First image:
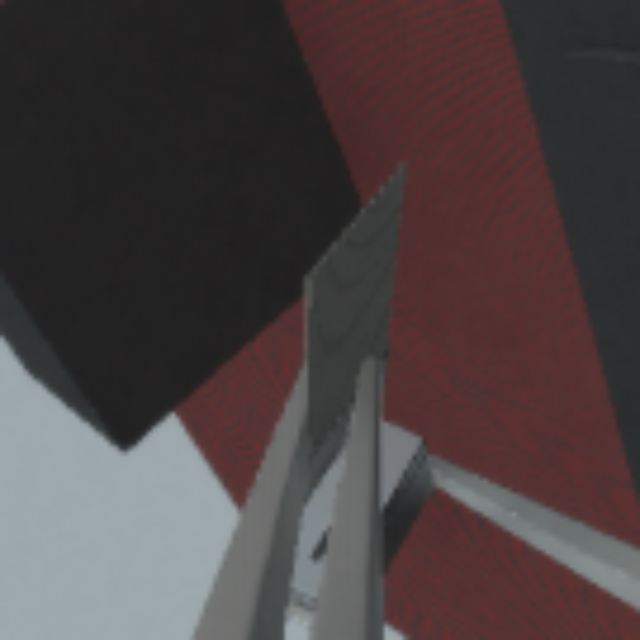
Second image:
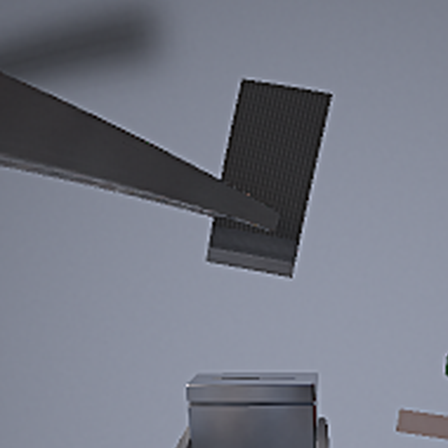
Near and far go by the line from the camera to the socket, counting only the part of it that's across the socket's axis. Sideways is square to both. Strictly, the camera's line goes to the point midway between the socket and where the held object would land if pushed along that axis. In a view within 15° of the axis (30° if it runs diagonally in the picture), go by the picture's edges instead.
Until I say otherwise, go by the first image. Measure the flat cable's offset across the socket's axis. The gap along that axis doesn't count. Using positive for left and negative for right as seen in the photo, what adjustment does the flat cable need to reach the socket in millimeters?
+4.0 mm

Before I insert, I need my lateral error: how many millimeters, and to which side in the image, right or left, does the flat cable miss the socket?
4.0 mm, right

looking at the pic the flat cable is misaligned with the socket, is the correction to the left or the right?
to the left

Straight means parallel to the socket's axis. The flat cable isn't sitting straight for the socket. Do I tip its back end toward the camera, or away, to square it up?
Toward

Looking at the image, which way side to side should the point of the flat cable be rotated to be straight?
Right

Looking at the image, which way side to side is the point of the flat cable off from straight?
Left

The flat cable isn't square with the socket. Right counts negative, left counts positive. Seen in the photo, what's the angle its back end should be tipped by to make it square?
12°

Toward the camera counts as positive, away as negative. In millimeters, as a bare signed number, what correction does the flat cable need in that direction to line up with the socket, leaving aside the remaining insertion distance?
-3.2

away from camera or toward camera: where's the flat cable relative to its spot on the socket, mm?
toward camera, 3.2 mm

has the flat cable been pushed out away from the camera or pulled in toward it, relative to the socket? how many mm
pulled in toward the camera, 3.2 mm

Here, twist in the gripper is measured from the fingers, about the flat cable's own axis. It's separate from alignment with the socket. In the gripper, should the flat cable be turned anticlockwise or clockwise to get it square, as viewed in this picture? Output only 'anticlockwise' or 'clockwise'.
anticlockwise

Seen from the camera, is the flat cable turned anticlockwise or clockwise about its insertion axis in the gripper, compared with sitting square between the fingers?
Clockwise

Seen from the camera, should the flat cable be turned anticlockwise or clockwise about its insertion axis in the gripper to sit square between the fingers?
Anticlockwise
